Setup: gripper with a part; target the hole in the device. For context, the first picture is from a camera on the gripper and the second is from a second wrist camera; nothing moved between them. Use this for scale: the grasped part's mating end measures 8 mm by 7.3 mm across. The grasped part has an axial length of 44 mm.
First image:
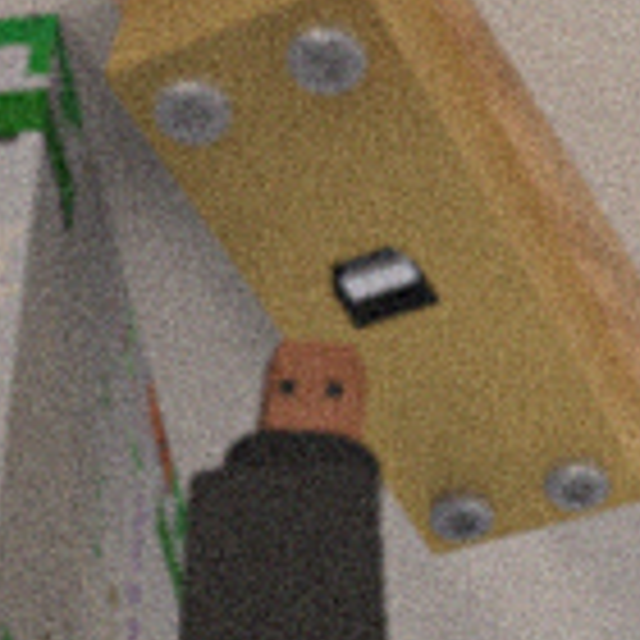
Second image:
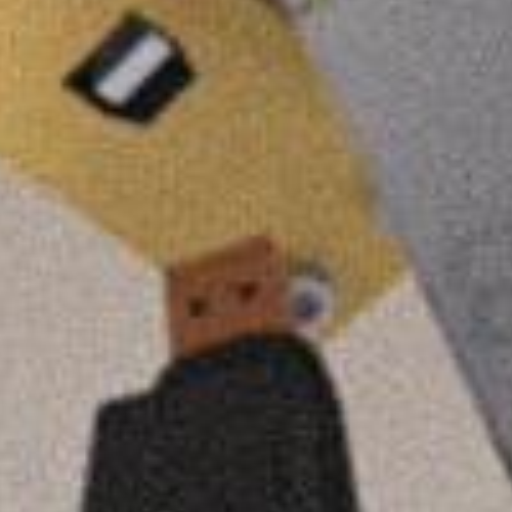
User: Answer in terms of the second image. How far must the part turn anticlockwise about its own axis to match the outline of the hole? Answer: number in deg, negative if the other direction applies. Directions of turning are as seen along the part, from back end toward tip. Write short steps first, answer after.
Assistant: Across its tip, its midline runs from (180, 303) to (287, 268)
Matched to the hole, that would run from (195, 320) to (272, 251)
So it's rolled about 28° clockwise
Final answer: +28
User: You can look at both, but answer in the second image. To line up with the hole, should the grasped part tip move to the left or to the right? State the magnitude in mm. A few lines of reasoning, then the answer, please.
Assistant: Tip at (233, 286), hole at (134, 74)
Gap along the axis ≈ 19.7 mm
Pushed straight in, it lands at (217, 136)
Its miss has a component of 77.5 px to the right
Scale that way ≈ 13.04 px/mm
Offset = 77.5 / 13.04 = 5.9 mm
Final answer: Left, 5.9 mm
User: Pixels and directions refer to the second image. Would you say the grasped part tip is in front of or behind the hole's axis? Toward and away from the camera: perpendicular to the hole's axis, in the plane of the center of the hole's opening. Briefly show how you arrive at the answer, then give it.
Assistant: The second image: tip at (233, 286), hole at (134, 74)
The first image: tip at (316, 374), hole at (379, 286)
Let g be the gap along the axis, d the offset away from the second image's camera, and s the offset to the right in the second image
s ≈ 5.9 mm
In the second image it looks 15.2 mm out along the axis: 0.51 g + 0.86 d - 0.03 s = 15.2
In the first image it looks 7.3 mm out along the axis: 0.66 g - 0.73 d - 0.19 s = 7.3
Solving: g = 19.6 mm, d = 6.2 mm
Final answer: Behind
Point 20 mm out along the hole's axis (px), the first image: (363, 448)
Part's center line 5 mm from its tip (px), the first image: (311, 418)
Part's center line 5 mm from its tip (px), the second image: (239, 331)
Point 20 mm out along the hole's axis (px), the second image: (142, 223)
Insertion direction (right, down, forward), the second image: [-0.08, -0.66, 0.74]
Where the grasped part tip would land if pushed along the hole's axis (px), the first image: (336, 216)
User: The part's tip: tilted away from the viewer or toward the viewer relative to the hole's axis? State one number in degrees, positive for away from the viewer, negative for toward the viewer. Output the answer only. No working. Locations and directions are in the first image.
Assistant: +2
